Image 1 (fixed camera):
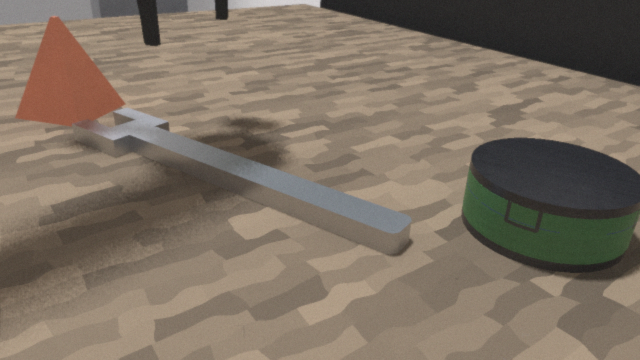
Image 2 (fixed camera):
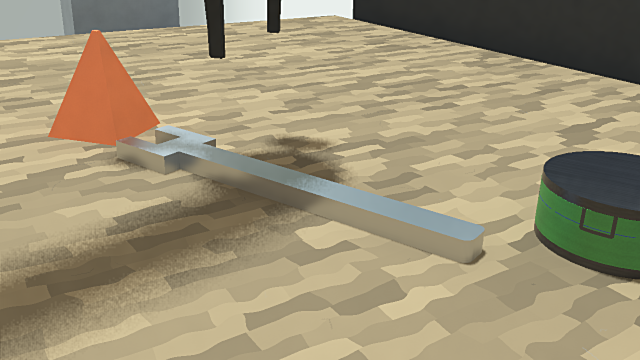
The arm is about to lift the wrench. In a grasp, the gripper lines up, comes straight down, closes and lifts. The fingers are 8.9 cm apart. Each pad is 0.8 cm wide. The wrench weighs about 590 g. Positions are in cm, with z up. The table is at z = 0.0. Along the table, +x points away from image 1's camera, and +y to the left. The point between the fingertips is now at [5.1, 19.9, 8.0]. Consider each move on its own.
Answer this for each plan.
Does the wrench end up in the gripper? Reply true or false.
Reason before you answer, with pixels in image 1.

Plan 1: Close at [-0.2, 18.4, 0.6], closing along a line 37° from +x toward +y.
Open fingertips: [176, 145] and [241, 197]
Their height above the table: 0.6 cm
Way in: a finger hits the wrench at [170, 138].
Answer: false

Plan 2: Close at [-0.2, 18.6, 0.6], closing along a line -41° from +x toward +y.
Open fingertips: [139, 193] and [256, 149]
Their height above the table: 0.6 cm
Way in: clear.
The fingers overlap it by 0.6 cm from their tips.
Width at the pads: 2.1 cm
Once gripped, the pads press on it about 5° from head-on.
Weight: about 590 g
Center of mass: [209, 163], 0.4 cm horizontally from the middle of where it's gripped
The pads can hold that.
Answer: true

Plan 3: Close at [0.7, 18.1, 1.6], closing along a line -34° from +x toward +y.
Open fingertips: [156, 174] and [258, 129]
Their height above the table: 1.6 cm
Way in: clear.
Between the pads: nothing. They close 0.3 cm short of it.
Answer: false

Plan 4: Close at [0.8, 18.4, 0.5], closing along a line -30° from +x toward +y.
Open fingertips: [158, 191] and [252, 141]
Their height above the table: 0.5 cm
Way in: clear.
The fingers overlap it by 0.7 cm from their tips.
Width at the pads: 2.1 cm
Once gripped, the pads press on it about 5° from head-on.
Weight: about 590 g
Center of mass: [209, 163], 0.1 cm horizontally from the middle of where it's gripped
The pads can hold that.
Answer: true

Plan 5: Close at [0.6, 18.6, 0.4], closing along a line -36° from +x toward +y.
Open fingertips: [147, 191] and [253, 145]
Their height above the table: 0.4 cm
Way in: clear.
The fingers overlap it by 0.8 cm from their tips.
Width at the pads: 2.1 cm
Once gripped, the pads press on it head-on.
Weight: about 590 g
Center of mass: [209, 163], 0.2 cm horizontally from the middle of where it's gripped
The pads can hold that.
Answer: true

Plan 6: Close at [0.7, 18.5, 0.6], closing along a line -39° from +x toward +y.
Open fingertips: [147, 187] and [257, 144]
Their height above the table: 0.6 cm
Way in: clear.
The fingers overlap it by 0.7 cm from their tips.
Width at the pads: 2.1 cm
Once gripped, the pads press on it head-on.
Weight: about 590 g
Center of mass: [209, 163], 0.1 cm horizontally from the middle of where it's gripped
The pads can hold that.
Answer: true
